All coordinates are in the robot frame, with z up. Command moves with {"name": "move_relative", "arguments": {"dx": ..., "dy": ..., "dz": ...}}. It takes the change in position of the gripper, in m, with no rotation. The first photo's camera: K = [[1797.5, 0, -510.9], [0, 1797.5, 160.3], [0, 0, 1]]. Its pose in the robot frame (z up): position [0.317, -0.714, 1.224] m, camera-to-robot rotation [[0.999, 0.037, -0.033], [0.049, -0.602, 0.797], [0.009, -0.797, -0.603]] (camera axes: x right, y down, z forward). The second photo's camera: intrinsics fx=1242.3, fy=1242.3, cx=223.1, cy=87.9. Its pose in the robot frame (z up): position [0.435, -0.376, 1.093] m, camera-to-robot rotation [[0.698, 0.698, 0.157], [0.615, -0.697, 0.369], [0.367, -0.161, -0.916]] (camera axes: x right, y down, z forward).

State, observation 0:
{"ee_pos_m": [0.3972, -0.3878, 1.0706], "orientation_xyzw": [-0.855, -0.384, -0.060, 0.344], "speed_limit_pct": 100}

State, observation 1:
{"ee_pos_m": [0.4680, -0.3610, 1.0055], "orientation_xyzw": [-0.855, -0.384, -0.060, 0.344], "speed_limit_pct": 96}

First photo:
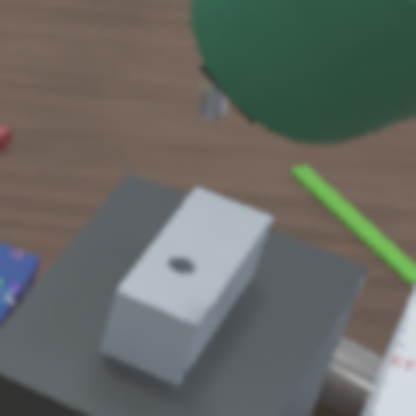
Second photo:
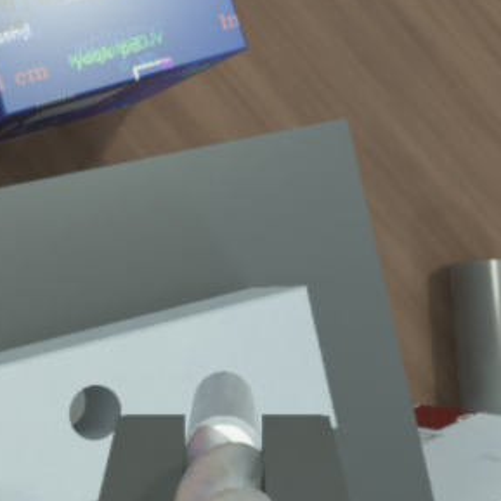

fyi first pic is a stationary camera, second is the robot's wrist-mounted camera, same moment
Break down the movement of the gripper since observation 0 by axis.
[0.0708, 0.0268, -0.0651]

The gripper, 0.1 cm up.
{"name": "move_relative", "arguments": {"dx": 0.0000, "dy": 0.0000, "dz": 0.0010}}
